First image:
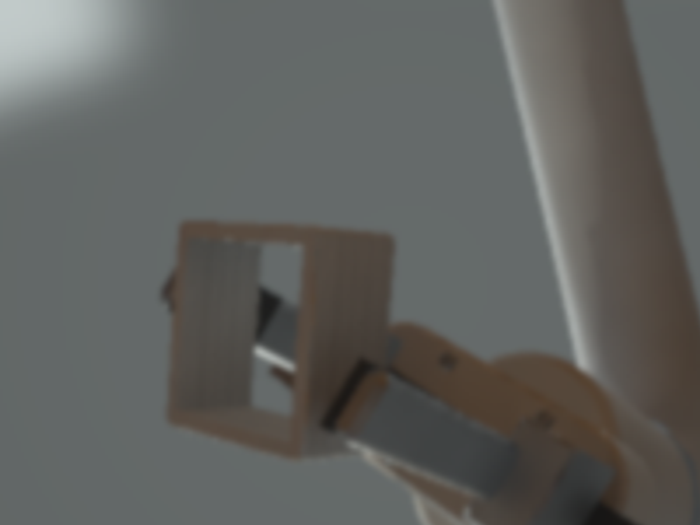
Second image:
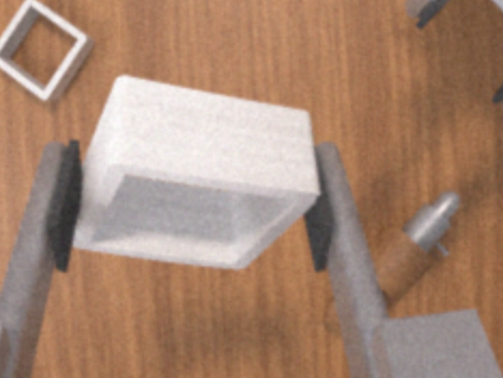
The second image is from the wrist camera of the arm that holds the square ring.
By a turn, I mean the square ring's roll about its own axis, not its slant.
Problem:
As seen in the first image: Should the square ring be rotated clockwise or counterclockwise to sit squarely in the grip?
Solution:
clockwise
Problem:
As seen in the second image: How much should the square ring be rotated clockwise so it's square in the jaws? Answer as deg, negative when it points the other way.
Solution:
-18.4
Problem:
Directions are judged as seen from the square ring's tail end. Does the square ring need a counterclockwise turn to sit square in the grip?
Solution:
yes
